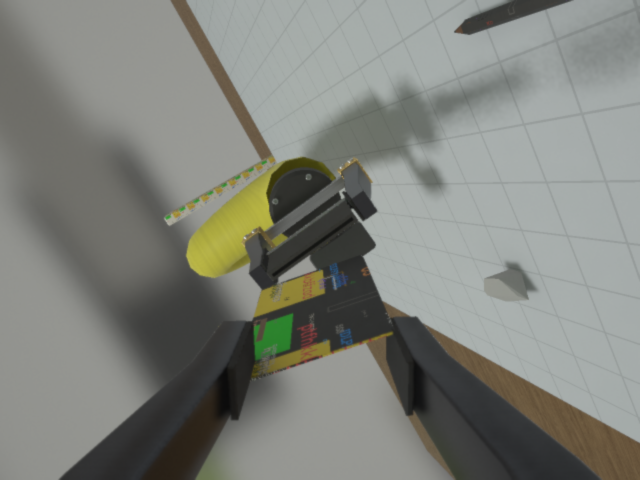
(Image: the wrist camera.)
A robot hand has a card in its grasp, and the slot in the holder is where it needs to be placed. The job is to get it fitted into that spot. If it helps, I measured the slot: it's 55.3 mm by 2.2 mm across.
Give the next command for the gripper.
Tilt the card's rear end 2 degrees to the right, pivoting on its leading end. Twist it 16 degrees anticlockwise, as seen from its rear end. Shift the card 2 mm to the right and 6 mm toward the viewer. Then slide it straight in.
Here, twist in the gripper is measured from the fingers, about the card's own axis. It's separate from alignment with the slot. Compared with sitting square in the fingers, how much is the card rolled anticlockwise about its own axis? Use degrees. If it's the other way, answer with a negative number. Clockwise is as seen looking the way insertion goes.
18
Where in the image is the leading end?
x=312, y=272
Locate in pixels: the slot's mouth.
x=312, y=247
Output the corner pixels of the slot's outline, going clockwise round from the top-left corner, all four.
x=271, y=274, x=351, y=216, x=353, y=220, x=274, y=277
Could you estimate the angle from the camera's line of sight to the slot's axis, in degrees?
16
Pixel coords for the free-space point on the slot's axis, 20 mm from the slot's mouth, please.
x=314, y=258
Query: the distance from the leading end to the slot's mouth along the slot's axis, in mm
24
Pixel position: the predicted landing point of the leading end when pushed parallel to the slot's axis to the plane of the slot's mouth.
x=309, y=258
